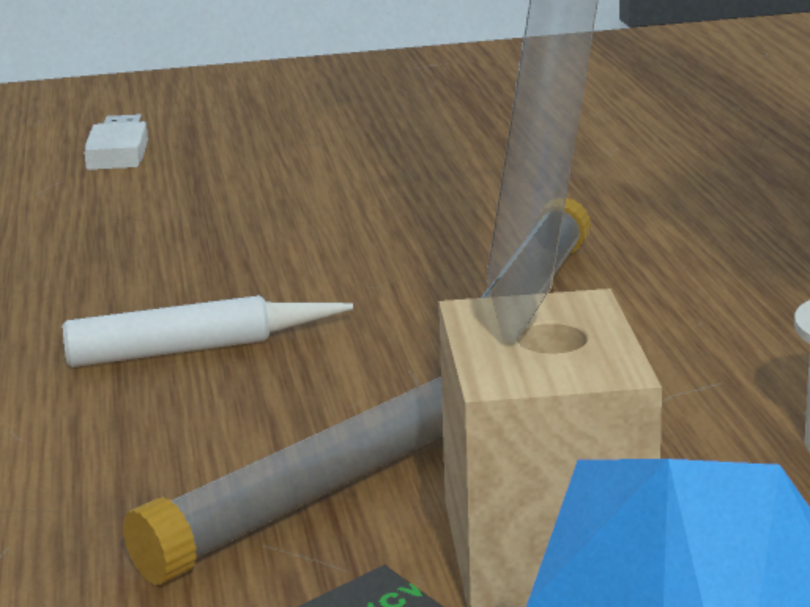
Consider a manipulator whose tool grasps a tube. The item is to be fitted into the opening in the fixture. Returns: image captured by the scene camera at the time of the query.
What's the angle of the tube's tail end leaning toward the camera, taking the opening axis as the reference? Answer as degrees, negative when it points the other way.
-11.3
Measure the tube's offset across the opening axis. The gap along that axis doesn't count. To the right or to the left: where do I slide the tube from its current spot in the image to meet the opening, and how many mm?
To the right, 7 mm
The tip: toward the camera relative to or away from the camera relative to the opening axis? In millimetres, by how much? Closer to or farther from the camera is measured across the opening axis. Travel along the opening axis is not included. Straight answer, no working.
toward, 4 mm
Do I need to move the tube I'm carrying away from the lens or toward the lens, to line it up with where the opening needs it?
I need to move it away from the lens.
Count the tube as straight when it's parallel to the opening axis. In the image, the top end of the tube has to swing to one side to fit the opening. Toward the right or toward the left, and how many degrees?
Toward the left, 9.5°
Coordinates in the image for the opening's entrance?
[551, 337]
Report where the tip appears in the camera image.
[509, 338]
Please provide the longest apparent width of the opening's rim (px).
70 px
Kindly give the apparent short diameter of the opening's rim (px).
31 px
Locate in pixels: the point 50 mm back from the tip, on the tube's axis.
[554, 56]
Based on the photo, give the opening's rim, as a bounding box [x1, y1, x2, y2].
[517, 321, 586, 352]
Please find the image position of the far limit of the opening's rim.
[551, 321]
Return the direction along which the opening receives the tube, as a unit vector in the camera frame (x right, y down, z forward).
[0.03, 0.94, 0.34]
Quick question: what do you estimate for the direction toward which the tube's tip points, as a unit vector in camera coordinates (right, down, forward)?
[-0.14, 0.98, 0.16]
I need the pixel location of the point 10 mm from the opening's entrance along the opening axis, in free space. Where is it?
[551, 285]
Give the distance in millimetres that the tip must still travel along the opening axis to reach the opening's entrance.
2 mm
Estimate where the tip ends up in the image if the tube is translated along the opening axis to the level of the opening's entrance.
[509, 346]
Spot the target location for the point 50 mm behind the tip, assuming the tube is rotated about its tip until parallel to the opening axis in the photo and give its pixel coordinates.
[505, 63]
